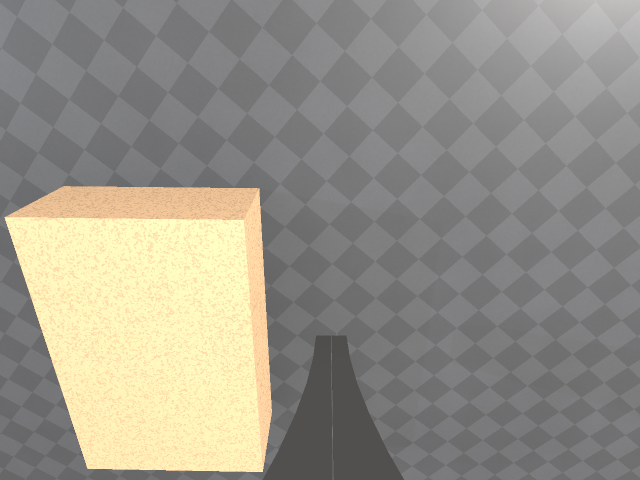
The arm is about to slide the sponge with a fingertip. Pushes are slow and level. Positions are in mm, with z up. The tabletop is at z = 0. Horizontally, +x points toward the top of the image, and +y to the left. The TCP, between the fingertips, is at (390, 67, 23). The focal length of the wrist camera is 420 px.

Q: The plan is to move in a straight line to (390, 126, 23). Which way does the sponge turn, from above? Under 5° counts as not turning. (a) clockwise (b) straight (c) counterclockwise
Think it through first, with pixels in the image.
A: The push goes from (331, 355) to (150, 355).
In the image, it goes mostly left.
The center of mass is at (168, 336). Projected to the push's height, it's at (159, 353).
The push's line passes through the center of mass.
Pushing left, through the center of mass, slides it with almost no turn.
Answer: b

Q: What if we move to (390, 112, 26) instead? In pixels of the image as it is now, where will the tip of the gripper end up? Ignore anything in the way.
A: (188, 361)

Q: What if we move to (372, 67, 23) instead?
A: (330, 398)

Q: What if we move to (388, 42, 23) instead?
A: (405, 361)
